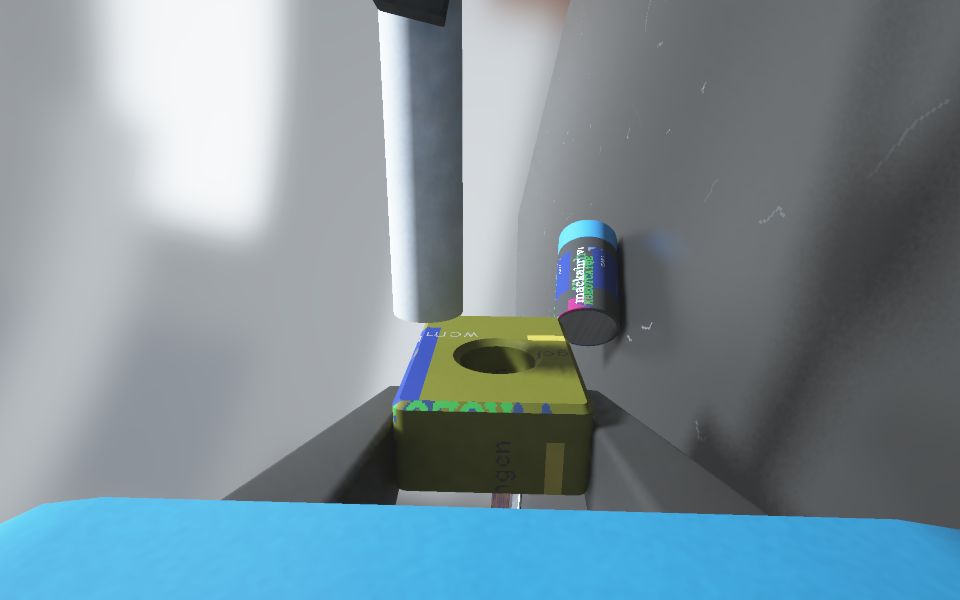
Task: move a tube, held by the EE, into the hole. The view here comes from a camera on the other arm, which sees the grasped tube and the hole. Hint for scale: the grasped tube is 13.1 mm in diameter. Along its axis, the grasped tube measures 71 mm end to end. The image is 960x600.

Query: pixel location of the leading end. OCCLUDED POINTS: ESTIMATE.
(428, 310)
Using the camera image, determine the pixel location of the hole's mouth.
(497, 354)
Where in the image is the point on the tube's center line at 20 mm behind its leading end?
(425, 204)
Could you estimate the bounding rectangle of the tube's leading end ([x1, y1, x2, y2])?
[393, 299, 463, 322]
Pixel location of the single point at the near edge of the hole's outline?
(500, 370)
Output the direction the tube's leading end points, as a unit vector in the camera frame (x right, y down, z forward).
[-0.01, 0.95, 0.32]
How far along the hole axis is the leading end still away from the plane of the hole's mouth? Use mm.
8 mm
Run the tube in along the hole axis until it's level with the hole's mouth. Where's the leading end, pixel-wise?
(429, 350)
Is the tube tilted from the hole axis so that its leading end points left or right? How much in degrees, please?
0°
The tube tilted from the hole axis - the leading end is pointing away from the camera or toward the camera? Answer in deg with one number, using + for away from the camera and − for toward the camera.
1
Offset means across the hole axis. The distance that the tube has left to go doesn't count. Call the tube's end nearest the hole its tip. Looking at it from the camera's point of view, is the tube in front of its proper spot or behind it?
behind
